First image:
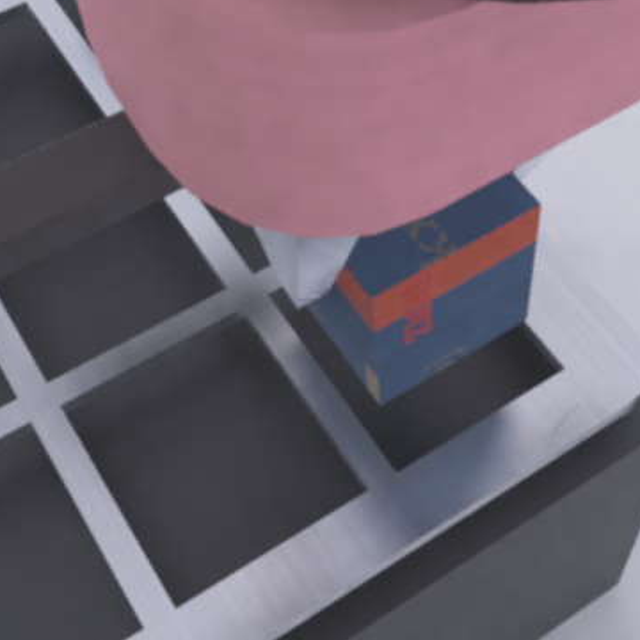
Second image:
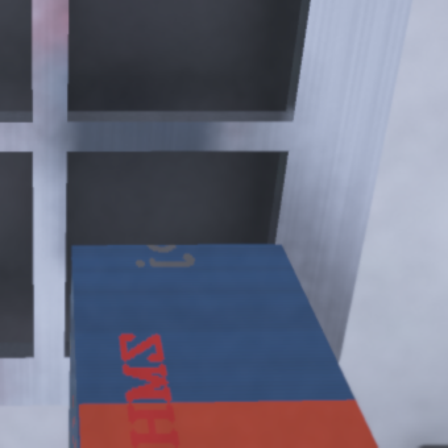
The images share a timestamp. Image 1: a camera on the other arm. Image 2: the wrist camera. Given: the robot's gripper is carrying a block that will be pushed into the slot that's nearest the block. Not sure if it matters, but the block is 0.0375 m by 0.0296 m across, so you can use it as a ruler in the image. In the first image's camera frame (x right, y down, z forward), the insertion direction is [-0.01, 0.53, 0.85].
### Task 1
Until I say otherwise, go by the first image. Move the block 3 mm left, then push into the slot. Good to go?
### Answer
Not yet. That move goes the wrong way. Move the block 3 mm right. Then slide it straight in.
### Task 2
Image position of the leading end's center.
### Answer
(393, 284)
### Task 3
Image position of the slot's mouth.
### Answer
(413, 330)
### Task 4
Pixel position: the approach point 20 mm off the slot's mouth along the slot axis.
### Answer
(411, 269)
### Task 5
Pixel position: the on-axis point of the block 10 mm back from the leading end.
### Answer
(391, 250)
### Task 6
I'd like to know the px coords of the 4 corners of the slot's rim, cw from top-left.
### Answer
(267, 294), (428, 208), (565, 368), (396, 473)
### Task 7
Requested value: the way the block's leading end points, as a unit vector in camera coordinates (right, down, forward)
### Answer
[-0.01, 0.53, 0.85]
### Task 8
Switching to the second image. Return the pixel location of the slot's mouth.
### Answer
(169, 260)
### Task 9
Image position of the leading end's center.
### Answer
(168, 345)
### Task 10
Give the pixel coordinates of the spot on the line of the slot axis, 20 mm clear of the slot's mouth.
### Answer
(193, 362)
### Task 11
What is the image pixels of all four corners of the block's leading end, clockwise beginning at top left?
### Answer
(71, 245), (281, 243), (252, 433), (68, 436)
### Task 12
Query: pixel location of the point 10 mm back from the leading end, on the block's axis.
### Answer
(181, 411)
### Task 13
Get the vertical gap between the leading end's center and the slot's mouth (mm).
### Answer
18 mm
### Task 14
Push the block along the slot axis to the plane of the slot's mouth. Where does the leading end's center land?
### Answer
(151, 257)
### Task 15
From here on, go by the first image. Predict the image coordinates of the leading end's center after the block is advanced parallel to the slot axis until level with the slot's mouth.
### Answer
(397, 337)
